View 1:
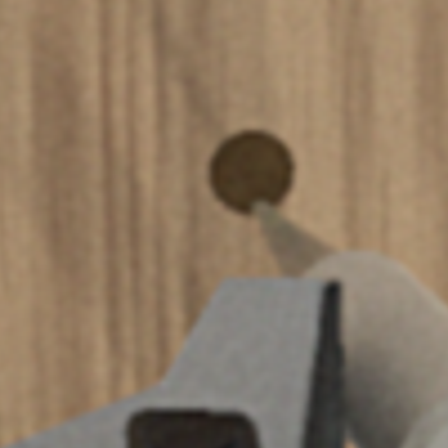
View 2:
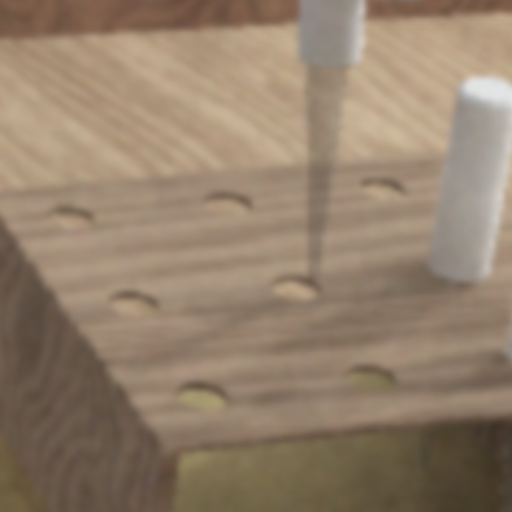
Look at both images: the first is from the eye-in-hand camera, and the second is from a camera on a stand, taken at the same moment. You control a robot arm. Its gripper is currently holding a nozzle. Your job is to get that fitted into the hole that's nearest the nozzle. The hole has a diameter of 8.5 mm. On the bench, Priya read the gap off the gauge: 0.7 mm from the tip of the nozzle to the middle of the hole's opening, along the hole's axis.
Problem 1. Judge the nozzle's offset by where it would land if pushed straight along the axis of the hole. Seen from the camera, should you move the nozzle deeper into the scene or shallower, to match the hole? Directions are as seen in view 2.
Shallower

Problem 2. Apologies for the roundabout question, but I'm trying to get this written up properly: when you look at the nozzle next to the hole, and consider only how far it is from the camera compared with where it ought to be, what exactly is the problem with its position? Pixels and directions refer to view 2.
It's too far from the camera

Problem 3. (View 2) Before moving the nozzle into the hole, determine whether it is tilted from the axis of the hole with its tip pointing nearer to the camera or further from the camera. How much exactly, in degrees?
nearer, 3°

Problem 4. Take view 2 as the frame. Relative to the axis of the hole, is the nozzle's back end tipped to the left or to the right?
left
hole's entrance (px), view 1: [252, 173]
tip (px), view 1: [258, 207]
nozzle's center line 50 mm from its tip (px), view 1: [377, 347]
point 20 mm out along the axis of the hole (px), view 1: [271, 225]
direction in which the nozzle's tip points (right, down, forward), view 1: [-0.26, -0.15, 0.95]
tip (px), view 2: [313, 280]
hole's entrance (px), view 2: [296, 287]
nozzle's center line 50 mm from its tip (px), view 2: [330, 15]
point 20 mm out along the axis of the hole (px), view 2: [312, 186]
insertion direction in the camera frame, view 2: [-0.03, 0.88, 0.48]
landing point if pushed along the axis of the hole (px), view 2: [312, 284]
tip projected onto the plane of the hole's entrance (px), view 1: [258, 206]
